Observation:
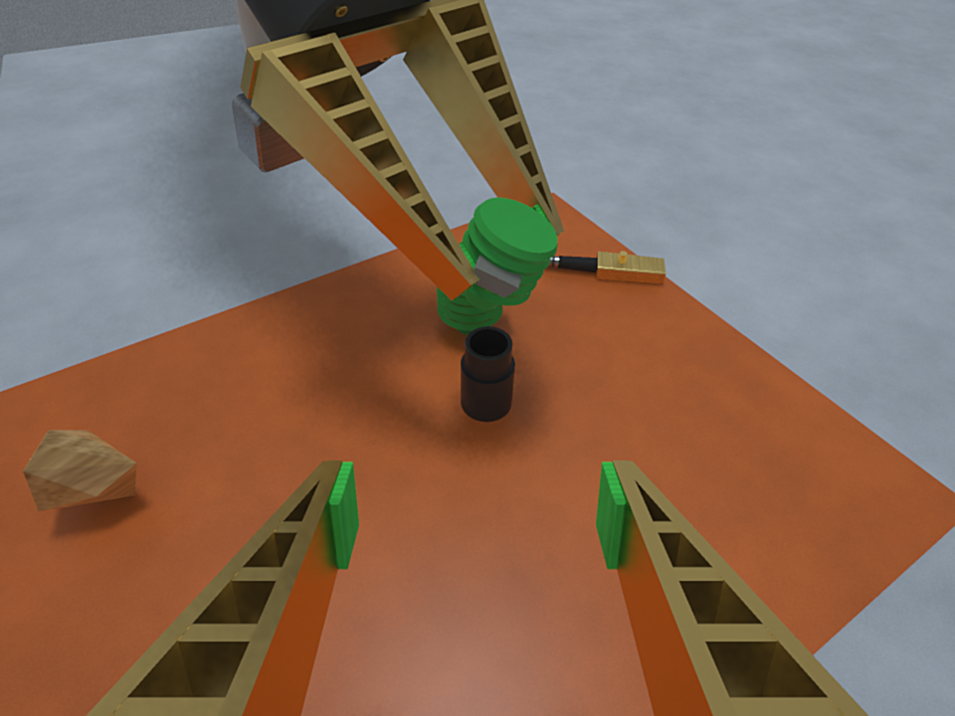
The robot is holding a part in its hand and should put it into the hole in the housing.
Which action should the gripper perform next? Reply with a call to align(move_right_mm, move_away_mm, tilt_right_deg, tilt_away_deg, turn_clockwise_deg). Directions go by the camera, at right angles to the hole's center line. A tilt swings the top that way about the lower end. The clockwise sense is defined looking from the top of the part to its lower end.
align(4.2, -4.5, -21, -1, 0)
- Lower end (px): (480, 297)
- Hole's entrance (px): (488, 342)
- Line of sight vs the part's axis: 53°
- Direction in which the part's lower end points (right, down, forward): [-0.37, 0.65, 0.67]
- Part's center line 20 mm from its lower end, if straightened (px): (481, 259)
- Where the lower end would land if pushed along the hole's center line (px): (479, 334)
